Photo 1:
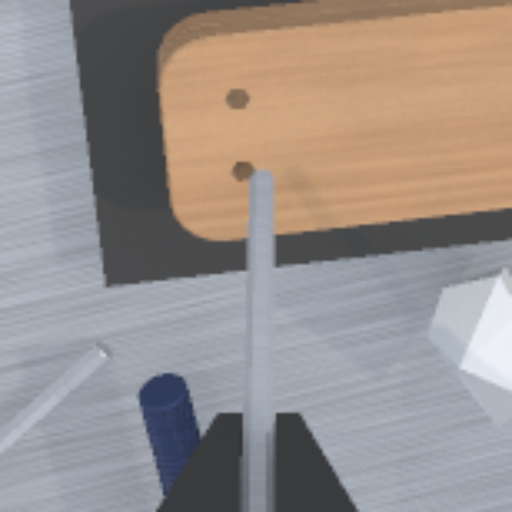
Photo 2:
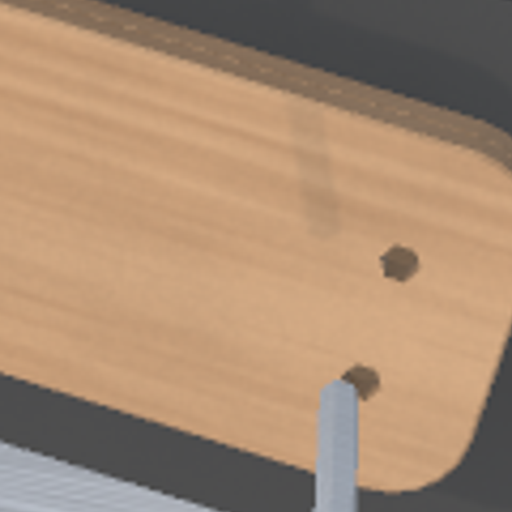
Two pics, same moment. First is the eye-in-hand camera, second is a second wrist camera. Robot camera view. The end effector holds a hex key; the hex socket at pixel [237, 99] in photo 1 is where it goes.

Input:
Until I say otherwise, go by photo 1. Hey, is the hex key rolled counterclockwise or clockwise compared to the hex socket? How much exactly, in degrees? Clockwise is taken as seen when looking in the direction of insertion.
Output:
Can't tell exactly from this view: somewhere between 17° clockwise and 13° counterclockwise. I'd look again from closer, or from another side.
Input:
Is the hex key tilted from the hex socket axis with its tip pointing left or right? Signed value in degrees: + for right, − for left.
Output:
6
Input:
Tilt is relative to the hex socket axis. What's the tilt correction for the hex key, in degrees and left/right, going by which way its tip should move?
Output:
6° left
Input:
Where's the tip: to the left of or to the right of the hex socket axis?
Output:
right
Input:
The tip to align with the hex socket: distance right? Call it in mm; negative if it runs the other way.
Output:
-2
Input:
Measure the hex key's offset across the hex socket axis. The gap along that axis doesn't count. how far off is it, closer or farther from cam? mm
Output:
farther, 5 mm
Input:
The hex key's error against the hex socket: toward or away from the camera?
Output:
Away
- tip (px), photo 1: (262, 177)
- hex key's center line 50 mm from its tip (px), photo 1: (258, 457)
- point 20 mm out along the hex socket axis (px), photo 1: (249, 179)
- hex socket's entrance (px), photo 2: (361, 382)
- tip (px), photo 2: (339, 395)
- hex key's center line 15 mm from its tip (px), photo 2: (336, 492)
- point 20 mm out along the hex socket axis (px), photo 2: (336, 497)
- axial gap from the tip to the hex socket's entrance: 13 mm
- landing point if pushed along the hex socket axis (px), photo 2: (354, 327)
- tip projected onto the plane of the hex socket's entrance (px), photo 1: (254, 127)
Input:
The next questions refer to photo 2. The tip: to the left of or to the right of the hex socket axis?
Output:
left
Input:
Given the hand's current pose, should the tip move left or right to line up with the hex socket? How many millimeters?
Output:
right, 2 mm
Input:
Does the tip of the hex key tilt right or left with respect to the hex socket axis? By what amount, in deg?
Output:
left, 6°
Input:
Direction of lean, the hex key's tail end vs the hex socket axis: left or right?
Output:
right
